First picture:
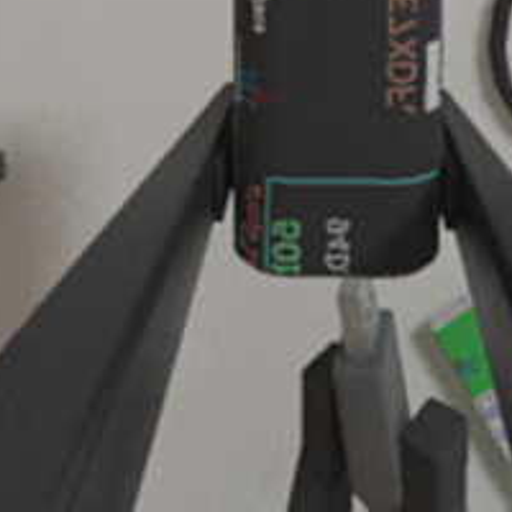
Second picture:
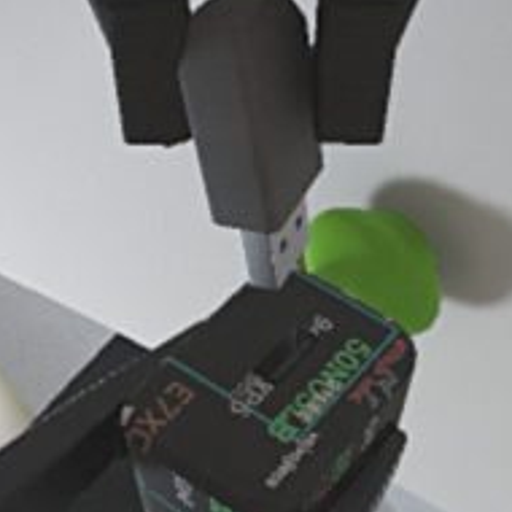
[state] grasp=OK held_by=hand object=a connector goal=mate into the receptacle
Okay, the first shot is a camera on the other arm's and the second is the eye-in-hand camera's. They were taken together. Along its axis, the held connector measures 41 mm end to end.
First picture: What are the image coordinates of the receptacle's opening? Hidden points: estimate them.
(335, 194)
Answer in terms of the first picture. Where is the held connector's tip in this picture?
(353, 275)
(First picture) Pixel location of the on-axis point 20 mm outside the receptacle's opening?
(334, 301)
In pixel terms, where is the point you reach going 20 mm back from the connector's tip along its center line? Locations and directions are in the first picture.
(371, 378)
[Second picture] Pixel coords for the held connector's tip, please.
(280, 261)
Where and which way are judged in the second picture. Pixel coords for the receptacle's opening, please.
(287, 354)
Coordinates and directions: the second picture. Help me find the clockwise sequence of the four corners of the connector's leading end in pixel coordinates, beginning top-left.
(283, 233), (311, 239), (278, 292), (248, 285)
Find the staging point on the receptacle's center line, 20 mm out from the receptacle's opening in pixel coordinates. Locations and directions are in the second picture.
(291, 266)
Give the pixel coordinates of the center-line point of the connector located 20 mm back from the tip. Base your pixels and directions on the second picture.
(261, 145)
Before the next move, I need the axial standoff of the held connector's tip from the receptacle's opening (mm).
17
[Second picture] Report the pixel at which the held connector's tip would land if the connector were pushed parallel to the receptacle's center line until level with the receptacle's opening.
(278, 333)
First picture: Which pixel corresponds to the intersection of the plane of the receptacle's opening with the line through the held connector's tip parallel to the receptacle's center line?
(354, 188)
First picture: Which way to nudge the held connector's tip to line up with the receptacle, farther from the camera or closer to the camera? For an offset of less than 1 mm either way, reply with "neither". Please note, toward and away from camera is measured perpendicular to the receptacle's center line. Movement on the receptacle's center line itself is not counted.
Closer
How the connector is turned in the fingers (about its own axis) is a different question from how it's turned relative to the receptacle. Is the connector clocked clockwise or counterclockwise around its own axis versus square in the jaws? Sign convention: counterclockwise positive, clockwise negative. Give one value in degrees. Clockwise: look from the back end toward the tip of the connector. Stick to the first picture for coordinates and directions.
-25
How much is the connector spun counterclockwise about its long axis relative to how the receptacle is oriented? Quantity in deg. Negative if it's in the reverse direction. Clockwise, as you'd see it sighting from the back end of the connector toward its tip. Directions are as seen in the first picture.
13
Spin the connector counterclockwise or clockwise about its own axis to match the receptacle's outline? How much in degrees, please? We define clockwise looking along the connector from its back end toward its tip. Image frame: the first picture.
13 degrees clockwise
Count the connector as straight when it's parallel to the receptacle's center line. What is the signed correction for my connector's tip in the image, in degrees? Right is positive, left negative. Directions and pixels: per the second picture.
-8°
